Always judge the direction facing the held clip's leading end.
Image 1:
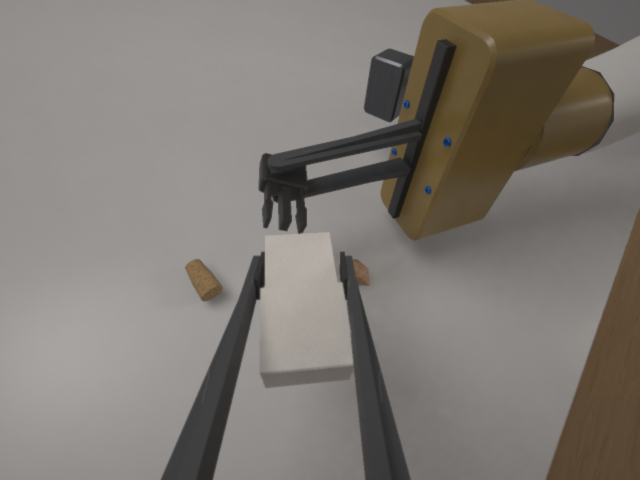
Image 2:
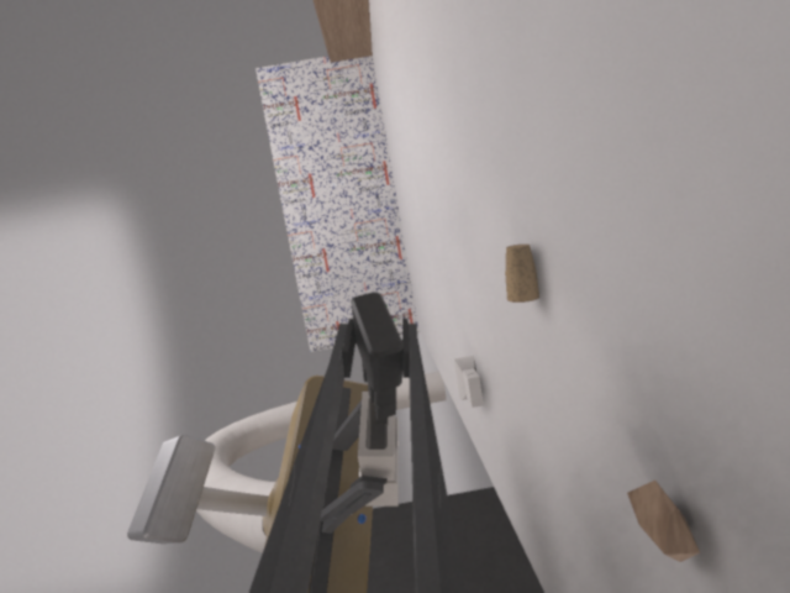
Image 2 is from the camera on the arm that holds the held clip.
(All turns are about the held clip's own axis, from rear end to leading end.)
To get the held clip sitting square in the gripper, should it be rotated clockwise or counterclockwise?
Counterclockwise
